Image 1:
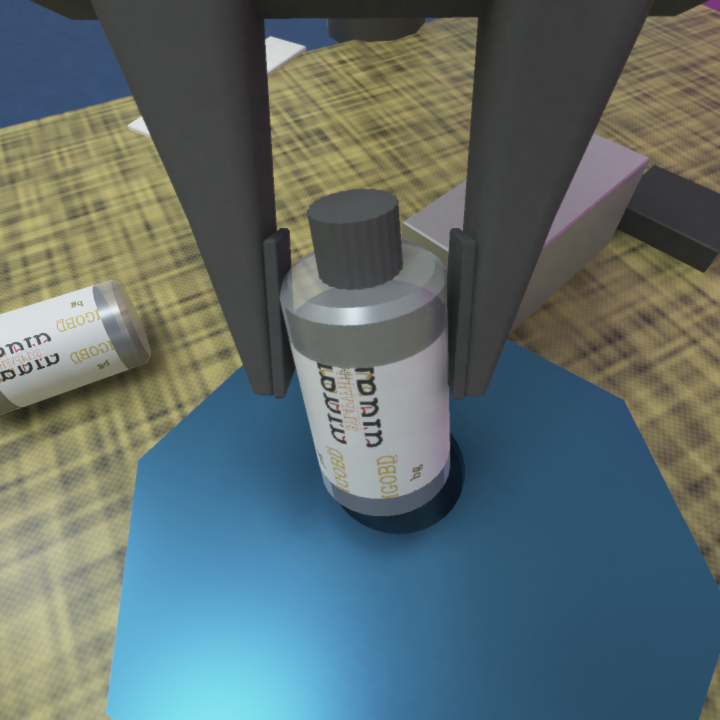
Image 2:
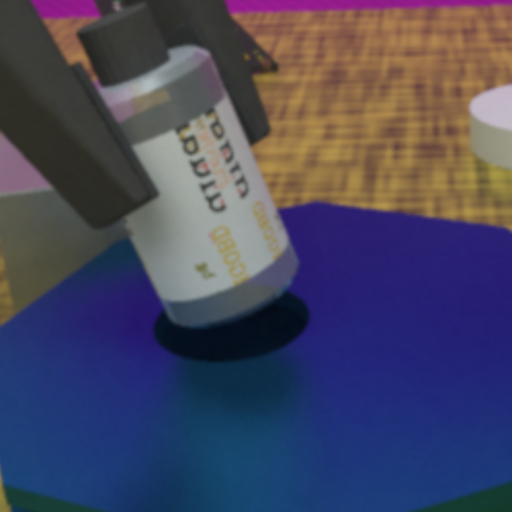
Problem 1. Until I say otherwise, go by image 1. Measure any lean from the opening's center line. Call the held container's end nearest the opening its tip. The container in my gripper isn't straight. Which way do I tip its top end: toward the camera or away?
Toward the camera.
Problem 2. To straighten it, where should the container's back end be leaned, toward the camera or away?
It should be leaned toward the camera.
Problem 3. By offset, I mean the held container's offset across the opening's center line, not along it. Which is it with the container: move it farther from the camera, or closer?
Move it farther from the camera, 5.3 mm.
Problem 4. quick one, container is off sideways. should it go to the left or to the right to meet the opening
to the right
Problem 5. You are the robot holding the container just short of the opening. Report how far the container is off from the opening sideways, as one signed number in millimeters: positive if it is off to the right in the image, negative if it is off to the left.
-2.6 mm
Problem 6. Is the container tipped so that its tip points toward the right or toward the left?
Its tip points toward the right.
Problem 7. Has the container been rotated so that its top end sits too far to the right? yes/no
no
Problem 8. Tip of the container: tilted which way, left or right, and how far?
8° to the right
